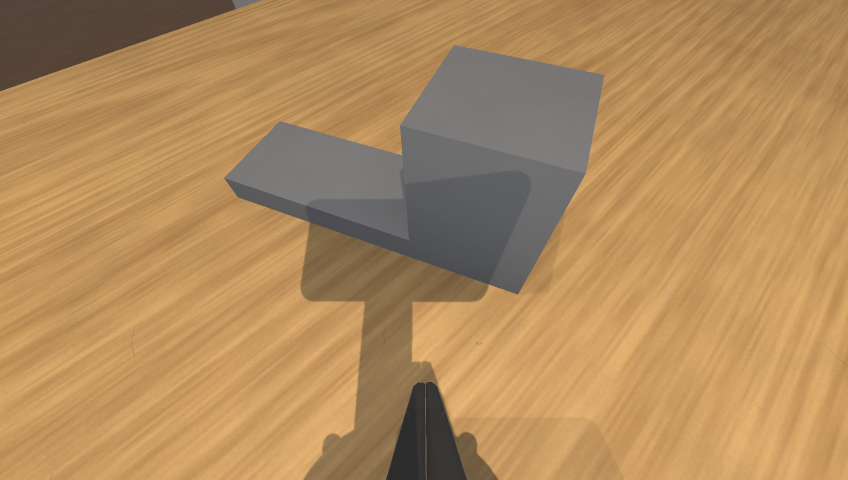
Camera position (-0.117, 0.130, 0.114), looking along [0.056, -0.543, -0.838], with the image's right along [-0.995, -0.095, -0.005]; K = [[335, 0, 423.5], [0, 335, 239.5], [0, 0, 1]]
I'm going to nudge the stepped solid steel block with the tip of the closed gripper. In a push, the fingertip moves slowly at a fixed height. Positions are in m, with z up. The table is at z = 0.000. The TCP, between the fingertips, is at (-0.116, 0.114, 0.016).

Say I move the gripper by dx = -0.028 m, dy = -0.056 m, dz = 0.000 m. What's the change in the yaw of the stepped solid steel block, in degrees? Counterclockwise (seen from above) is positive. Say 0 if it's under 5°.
16

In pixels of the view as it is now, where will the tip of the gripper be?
(518, 227)

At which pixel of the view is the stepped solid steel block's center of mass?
(439, 182)

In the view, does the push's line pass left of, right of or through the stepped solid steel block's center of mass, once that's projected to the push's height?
Right of it
